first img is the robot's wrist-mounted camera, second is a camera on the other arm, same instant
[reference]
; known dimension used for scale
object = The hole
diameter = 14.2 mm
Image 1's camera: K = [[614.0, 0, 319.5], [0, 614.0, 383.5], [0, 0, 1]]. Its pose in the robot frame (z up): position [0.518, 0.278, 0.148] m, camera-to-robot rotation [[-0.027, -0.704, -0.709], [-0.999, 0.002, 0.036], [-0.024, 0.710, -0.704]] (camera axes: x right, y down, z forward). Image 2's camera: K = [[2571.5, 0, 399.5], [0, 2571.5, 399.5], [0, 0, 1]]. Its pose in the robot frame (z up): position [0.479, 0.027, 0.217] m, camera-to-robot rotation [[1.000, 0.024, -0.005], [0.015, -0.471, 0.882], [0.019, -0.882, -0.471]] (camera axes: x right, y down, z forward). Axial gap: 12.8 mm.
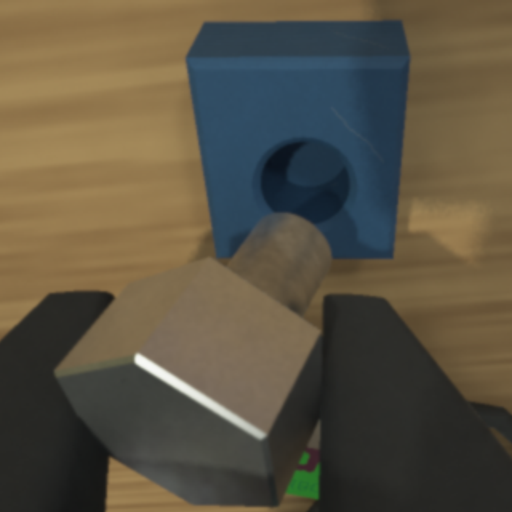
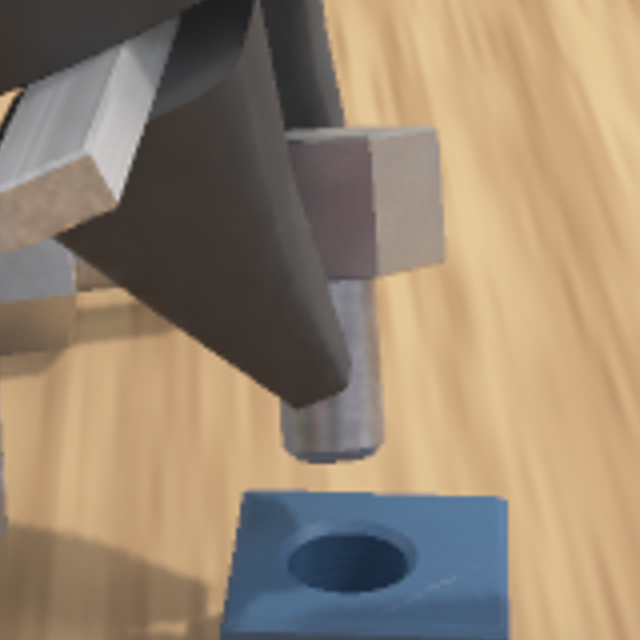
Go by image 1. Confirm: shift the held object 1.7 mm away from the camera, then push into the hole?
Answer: Not yet. That move goes the wrong way. Swing the held object's rear end 19° right and 8° toward the camera, pivoting on its tip. Move the held object 1.7 mm toward the camera. Then slide it straight in.
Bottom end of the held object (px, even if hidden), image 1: (296, 242)
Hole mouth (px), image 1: (304, 189)
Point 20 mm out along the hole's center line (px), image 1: (298, 261)
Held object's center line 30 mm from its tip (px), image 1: (198, 397)
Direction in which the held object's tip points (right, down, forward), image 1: [0.35, -0.73, 0.59]
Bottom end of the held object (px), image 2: (335, 456)
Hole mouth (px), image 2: (347, 555)
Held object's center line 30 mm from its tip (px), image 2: (316, 195)
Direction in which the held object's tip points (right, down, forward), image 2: [0.07, 0.99, 0.15]
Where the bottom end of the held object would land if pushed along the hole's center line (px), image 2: (334, 551)
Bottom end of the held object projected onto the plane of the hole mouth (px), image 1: (300, 198)
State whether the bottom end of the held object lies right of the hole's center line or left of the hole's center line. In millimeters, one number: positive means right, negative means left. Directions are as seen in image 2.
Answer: -1.6
